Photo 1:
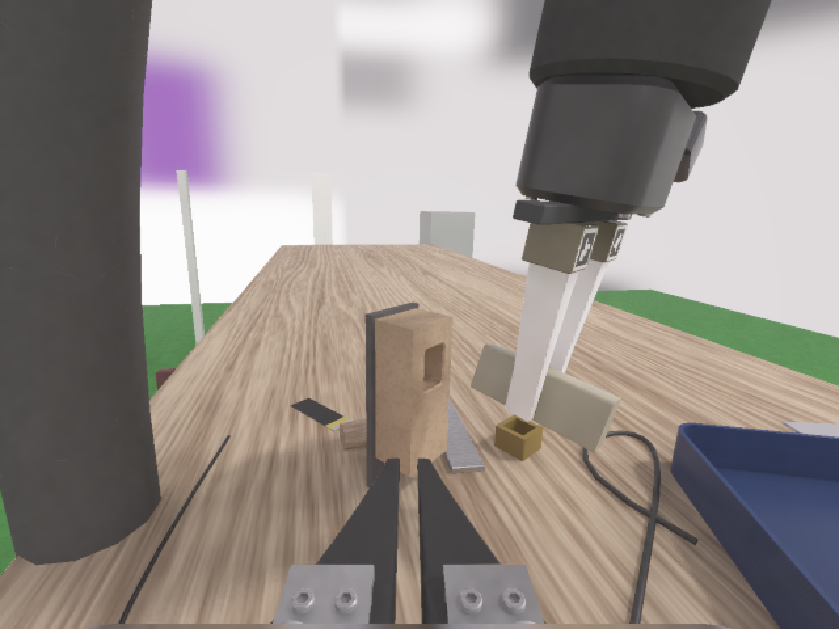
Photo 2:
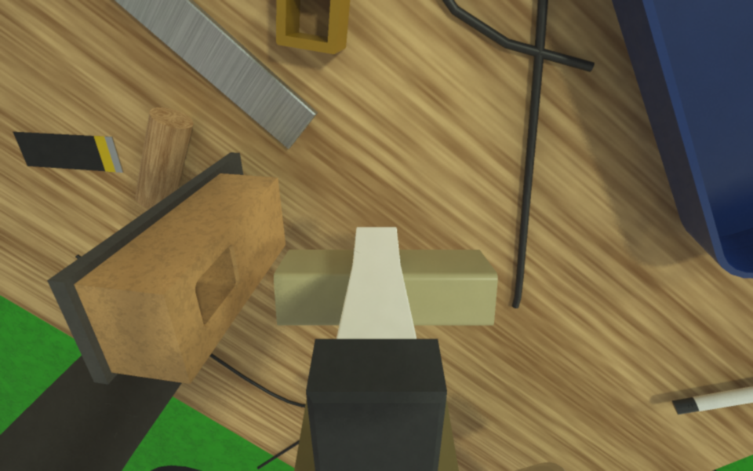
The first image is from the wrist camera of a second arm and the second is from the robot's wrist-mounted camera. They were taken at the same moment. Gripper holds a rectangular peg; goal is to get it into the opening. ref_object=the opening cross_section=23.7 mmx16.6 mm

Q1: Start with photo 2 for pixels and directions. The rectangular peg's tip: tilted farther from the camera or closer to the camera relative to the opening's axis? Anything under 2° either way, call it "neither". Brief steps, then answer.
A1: If it were straight, the rectangular peg would be seen about 70° from end-on
It's seen about 78° from end-on
Its rear end leans 78 - 70 = 8° farther from the camera, so its tip points closer to the camera
Answer: closer
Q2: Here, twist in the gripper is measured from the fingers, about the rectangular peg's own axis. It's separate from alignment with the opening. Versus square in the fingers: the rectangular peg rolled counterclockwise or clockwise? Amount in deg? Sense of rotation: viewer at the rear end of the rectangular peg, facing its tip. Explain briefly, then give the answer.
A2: Across its tip, its midline runs from (282, 260) to (285, 309)
Square in the fingers, that would run from (281, 263) to (286, 306)
So it's rolled about 13° clockwise
Answer: 13° clockwise
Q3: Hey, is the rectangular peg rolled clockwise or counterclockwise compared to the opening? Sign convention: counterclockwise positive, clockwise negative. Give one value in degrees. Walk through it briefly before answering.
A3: Across its tip, its midline runs from (282, 260) to (285, 309)
Matched to the opening, that would run from (281, 263) to (286, 306)
So it's rolled about 13° clockwise
Answer: -13
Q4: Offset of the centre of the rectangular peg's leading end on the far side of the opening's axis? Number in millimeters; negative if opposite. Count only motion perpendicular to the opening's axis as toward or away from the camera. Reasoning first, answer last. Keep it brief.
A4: Photo 2: tip at (283, 285), opening at (219, 284)
Photo 1: tip at (484, 365), opening at (434, 367)
Let g be the gap along the axis, d the offset away from photo 2's camera, and s the offset downward in photo 2
s ≈ -2.0 mm
In photo 2 it looks 18.3 mm out along the axis: 0.89 g + 0.46 d = 18.3
In photo 1 it looks -9.4 mm across the axis (down is positive): 0.98 d - 0.19 s = -9.4
Solving: g = 25.7 mm, d = -10.0 mm
Answer: -10.0
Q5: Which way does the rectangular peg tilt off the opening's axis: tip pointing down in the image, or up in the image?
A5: down
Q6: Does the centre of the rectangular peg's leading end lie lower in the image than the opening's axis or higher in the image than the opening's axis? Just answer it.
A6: higher
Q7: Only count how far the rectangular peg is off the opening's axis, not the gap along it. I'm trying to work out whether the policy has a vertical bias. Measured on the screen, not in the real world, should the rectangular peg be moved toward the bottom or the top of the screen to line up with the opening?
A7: Bottom
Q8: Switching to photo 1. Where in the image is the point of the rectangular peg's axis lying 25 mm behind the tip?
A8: (529, 386)
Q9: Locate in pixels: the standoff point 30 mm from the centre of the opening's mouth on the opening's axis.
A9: (482, 383)
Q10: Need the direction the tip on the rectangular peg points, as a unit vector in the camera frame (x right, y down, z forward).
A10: [-0.74, -0.33, 0.58]
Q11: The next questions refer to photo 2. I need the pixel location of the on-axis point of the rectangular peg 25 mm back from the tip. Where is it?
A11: (365, 285)
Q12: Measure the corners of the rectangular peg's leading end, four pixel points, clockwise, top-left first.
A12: (289, 248), (292, 293), (277, 327), (273, 274)
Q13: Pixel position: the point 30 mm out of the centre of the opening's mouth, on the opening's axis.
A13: (305, 294)
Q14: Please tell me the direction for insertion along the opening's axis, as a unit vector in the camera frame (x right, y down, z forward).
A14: [-0.99, -0.09, 0.14]
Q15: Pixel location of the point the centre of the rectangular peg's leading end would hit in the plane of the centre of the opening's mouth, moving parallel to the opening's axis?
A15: (205, 276)
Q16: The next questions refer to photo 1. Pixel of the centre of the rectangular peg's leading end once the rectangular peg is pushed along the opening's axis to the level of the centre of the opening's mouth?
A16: (443, 352)
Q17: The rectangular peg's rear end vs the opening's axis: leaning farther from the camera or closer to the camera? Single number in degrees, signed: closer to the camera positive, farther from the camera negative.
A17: -4
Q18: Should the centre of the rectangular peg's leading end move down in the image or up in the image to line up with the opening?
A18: down
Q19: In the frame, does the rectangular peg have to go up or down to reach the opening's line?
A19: It has to go down in the frame.
